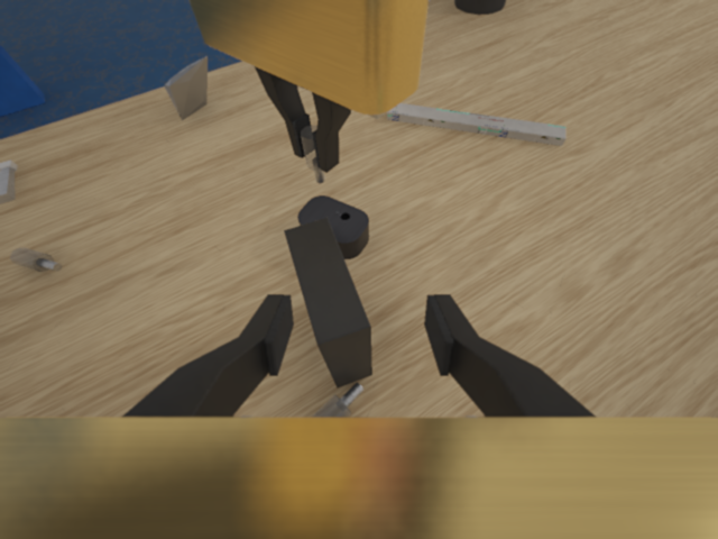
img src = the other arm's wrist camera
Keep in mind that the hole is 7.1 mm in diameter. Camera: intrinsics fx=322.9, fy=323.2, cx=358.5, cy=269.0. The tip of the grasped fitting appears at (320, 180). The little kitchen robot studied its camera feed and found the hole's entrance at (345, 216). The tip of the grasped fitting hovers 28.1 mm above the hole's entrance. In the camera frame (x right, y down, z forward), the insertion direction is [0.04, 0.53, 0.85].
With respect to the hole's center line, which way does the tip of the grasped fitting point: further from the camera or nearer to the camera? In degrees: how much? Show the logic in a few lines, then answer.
If it were straight, the grasped fitting would be seen about 48° from end-on
It's seen about 50° from end-on
Its upper end leans 50 - 48 = 2° further from the camera, so its tip points nearer to the camera
So: 2° nearer

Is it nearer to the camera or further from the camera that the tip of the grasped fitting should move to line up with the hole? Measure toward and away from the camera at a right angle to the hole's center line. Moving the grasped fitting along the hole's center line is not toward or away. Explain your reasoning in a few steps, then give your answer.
Tip at (320, 180), hole at (345, 216)
Gap along the axis ≈ 28.1 mm
Pushed straight in, it lands at (325, 209)
Its miss has a component of 9.8 px further from the camera
Scale that way ≈ 1.02 px/mm
Offset = 9.8 / 1.02 = 9.6 mm
So: Nearer
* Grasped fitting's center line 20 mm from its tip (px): (316, 155)
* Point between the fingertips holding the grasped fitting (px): (316, 158)
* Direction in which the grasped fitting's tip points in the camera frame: [0.03, 0.56, 0.83]
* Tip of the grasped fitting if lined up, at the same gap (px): (341, 187)
